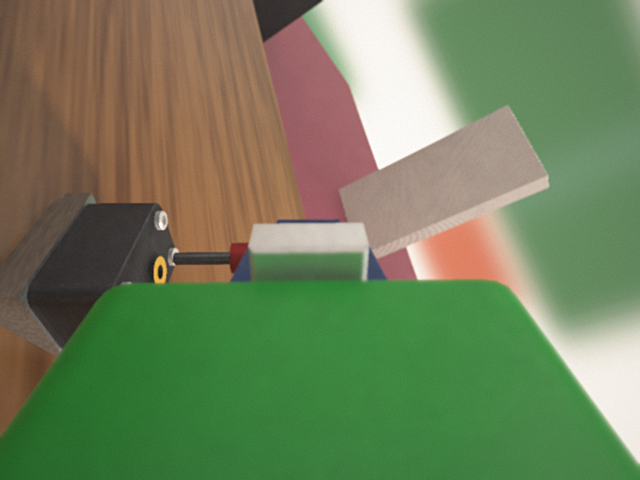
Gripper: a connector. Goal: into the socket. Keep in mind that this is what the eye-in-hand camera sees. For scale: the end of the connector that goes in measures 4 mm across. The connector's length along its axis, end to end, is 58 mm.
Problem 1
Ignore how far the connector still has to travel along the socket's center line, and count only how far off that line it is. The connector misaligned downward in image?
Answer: No
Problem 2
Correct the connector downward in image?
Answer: Yes
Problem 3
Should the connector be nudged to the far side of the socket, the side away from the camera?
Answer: Yes
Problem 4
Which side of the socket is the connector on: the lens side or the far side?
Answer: the lens side
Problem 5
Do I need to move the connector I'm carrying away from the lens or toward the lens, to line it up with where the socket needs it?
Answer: I need to move it away from the lens.
